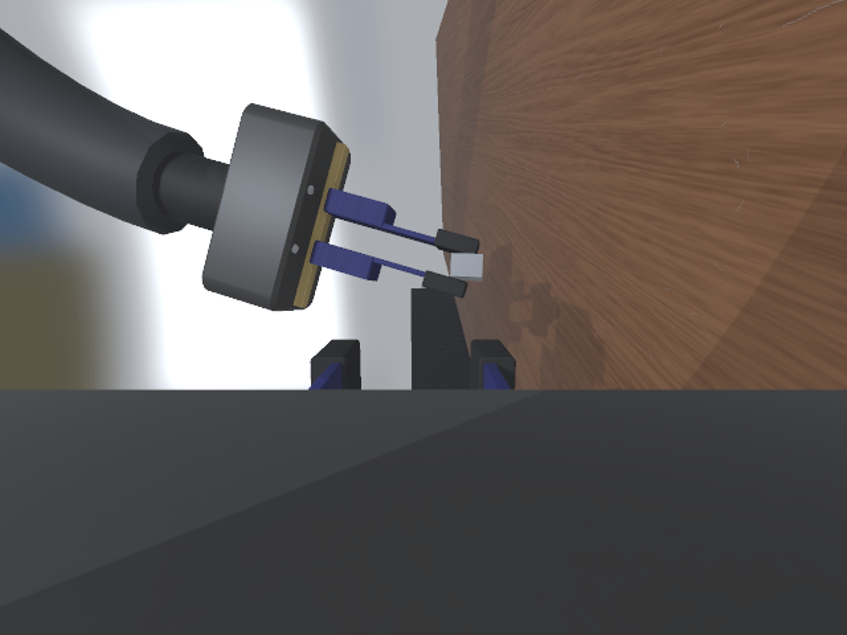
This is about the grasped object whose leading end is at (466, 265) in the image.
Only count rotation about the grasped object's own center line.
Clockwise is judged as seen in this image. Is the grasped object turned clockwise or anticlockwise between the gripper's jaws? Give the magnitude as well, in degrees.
14 degrees anticlockwise
